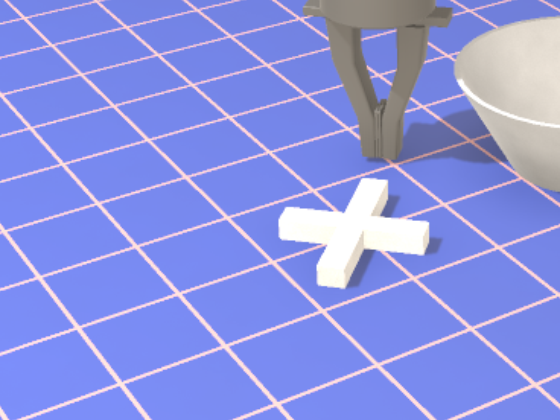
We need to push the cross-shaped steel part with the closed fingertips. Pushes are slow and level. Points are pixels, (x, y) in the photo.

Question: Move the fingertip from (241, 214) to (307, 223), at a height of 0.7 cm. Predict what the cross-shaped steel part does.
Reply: It slides along with almost no turn.

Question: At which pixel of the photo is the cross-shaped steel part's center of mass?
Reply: (354, 230)
